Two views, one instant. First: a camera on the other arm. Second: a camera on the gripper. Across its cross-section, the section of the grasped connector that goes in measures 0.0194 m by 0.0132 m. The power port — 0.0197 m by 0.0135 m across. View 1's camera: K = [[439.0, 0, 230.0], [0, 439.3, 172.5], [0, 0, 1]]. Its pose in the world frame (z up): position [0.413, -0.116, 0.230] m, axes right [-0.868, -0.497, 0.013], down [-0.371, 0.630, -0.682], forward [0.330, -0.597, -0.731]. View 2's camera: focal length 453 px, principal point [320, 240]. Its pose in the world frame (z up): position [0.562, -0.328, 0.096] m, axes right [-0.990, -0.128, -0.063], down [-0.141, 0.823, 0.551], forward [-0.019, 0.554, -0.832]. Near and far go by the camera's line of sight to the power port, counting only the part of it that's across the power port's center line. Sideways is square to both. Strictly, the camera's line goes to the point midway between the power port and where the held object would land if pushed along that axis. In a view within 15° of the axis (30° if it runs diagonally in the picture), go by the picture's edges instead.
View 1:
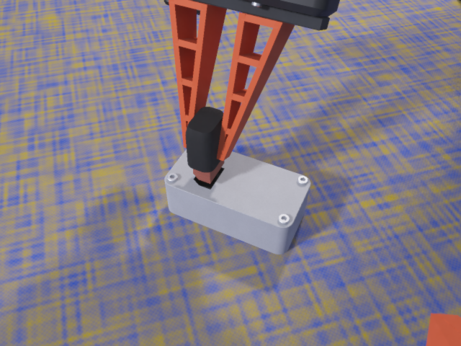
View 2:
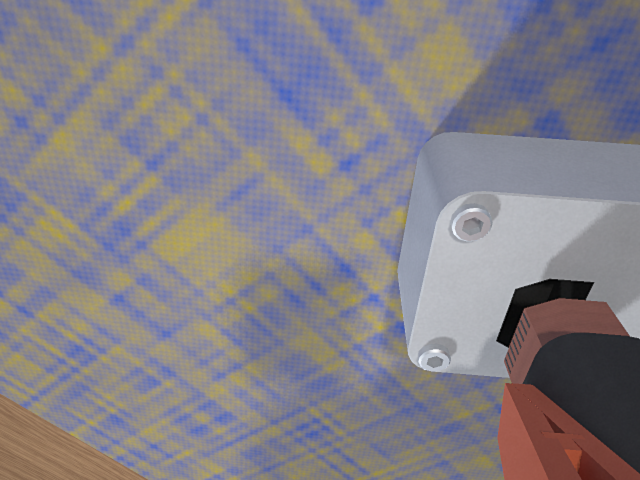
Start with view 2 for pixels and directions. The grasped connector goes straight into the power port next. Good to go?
Yes. It's lined up and straight, so slide it straight in.
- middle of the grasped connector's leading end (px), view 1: [207, 170]
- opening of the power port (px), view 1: [208, 175]
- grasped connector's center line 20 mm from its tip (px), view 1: [207, 146]
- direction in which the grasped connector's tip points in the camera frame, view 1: [-0.01, 0.68, 0.73]
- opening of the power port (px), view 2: [540, 318]
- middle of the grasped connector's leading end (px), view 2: [548, 337]
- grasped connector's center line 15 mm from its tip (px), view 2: [582, 406]
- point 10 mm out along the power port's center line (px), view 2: [559, 358]
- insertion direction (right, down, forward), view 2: [0.06, -0.55, 0.83]
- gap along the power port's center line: 5 mm
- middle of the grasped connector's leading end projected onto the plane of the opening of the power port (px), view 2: [539, 319]
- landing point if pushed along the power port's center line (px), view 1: [208, 175]
